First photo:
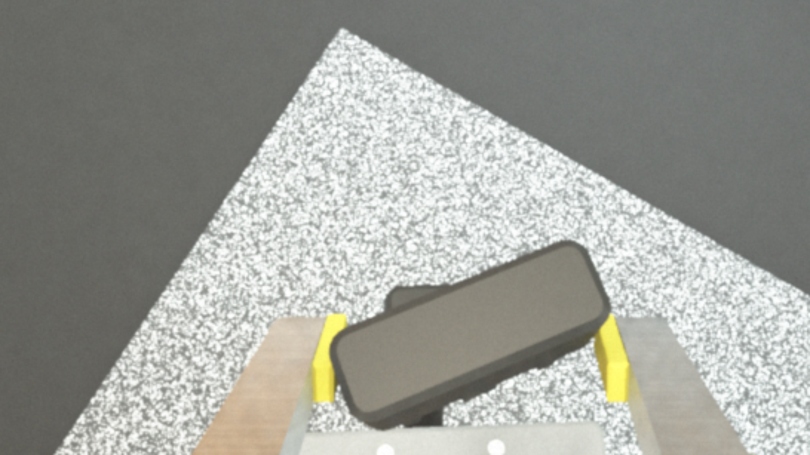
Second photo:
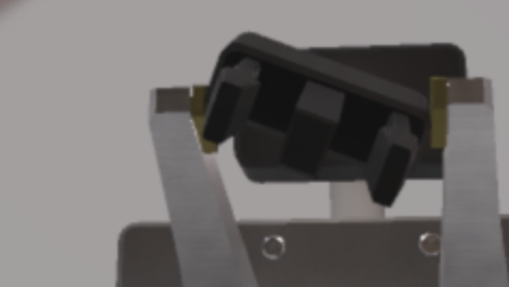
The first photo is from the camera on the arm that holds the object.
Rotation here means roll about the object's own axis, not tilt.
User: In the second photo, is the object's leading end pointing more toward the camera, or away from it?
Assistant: Toward

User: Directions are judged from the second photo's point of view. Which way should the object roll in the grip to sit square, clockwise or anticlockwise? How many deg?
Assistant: 22.1° anticlockwise
